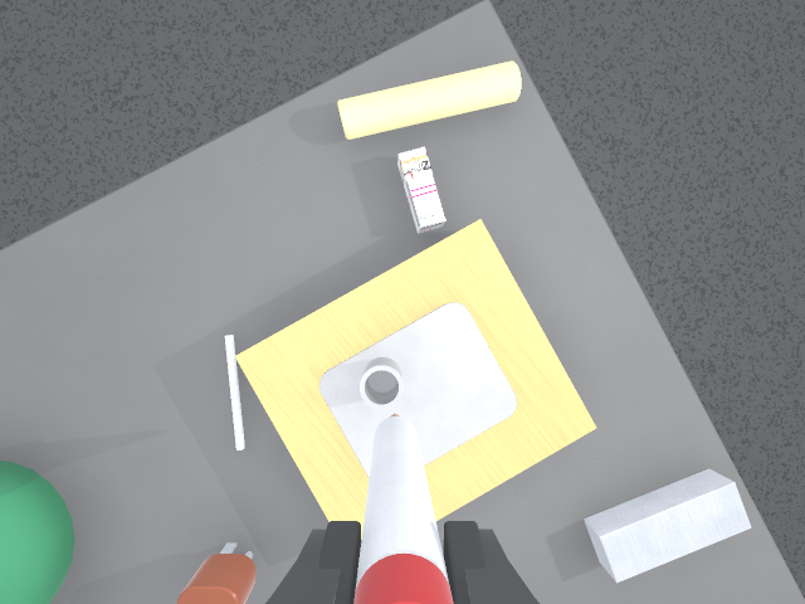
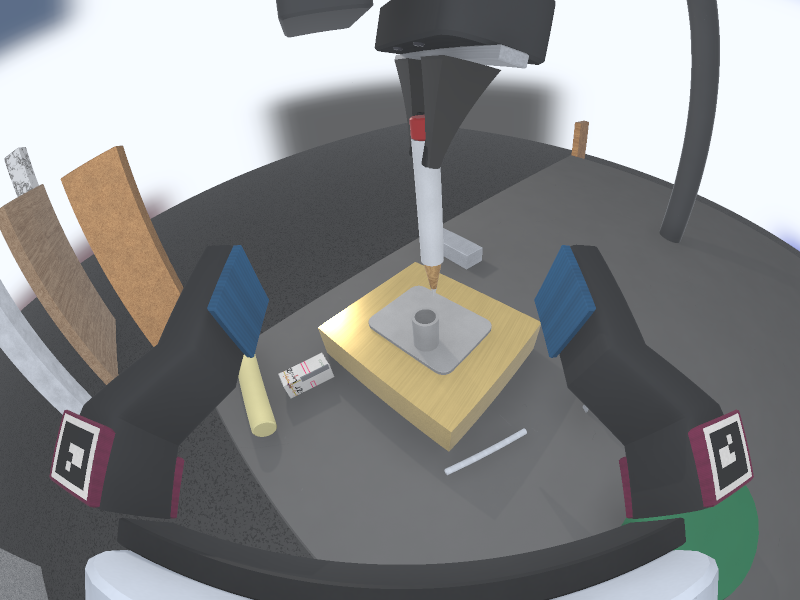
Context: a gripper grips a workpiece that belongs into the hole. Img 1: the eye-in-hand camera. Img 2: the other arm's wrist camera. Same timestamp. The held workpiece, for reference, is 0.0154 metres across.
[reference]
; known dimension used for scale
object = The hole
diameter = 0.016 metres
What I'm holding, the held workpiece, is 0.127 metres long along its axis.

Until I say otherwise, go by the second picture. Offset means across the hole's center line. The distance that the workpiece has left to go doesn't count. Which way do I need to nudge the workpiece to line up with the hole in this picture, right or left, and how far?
Left, 6.9 mm
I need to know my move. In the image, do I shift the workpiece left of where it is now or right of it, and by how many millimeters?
Left of it, 6.9 mm
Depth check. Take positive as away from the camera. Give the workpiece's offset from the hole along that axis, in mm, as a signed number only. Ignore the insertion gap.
+8.7
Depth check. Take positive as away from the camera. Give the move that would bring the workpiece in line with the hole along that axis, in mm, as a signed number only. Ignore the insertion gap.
-8.7
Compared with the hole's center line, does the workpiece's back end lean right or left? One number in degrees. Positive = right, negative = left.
-0.9
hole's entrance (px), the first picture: [381, 387]
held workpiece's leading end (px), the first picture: [394, 414]
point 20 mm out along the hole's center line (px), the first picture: [380, 397]
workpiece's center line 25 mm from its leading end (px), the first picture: [395, 431]
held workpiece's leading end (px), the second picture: [433, 295]
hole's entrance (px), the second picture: [425, 316]
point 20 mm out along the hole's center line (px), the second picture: [424, 295]
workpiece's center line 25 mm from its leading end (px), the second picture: [432, 268]
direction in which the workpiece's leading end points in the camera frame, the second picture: [0.10, 0.76, 0.65]
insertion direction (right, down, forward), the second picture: [0.08, 0.76, 0.64]
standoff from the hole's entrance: 12.6 mm
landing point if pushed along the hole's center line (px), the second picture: [434, 308]
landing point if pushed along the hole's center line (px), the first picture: [394, 407]
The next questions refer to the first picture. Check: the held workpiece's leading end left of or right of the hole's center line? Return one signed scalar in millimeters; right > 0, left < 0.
5.9
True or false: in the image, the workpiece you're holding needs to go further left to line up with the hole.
True
